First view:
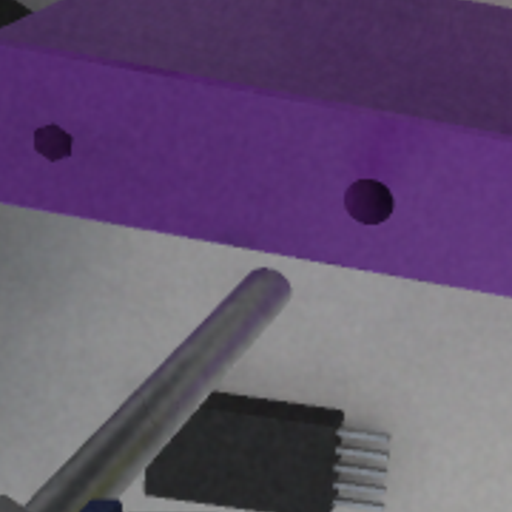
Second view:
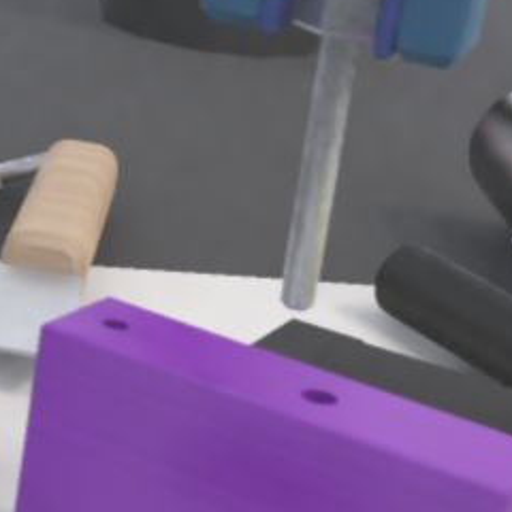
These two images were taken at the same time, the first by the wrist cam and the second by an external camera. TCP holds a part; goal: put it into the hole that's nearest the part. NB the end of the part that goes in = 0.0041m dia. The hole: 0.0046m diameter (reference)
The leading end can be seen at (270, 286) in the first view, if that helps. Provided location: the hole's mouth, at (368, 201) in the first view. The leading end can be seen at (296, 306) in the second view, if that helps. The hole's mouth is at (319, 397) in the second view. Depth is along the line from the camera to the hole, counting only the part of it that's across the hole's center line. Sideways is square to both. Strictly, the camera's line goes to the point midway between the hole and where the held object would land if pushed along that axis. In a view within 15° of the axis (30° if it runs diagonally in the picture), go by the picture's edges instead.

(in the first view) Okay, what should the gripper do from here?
Shift the part 2 mm right and 5 mm towards the camera. Then push it straight in.
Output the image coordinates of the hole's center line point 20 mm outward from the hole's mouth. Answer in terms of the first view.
(272, 315)
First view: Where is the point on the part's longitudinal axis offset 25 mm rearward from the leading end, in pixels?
(95, 477)
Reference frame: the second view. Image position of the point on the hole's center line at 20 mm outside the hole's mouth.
(348, 241)
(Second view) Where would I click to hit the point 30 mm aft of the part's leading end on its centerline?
(336, 62)
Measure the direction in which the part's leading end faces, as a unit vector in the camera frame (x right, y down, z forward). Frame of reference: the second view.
[-0.11, 0.95, 0.28]
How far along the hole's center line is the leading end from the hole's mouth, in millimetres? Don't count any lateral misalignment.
11 mm
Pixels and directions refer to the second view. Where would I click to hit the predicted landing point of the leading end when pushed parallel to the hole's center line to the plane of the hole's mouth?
(280, 394)
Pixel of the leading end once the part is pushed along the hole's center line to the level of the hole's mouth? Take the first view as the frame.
(325, 225)
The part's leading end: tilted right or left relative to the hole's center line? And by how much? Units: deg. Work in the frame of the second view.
right, 0.8°
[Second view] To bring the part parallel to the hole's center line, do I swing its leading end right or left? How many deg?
left, 0.8°
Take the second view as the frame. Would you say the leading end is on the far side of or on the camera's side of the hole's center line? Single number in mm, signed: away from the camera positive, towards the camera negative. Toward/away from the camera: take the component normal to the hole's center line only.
-2
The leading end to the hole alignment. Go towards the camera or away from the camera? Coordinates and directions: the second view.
away
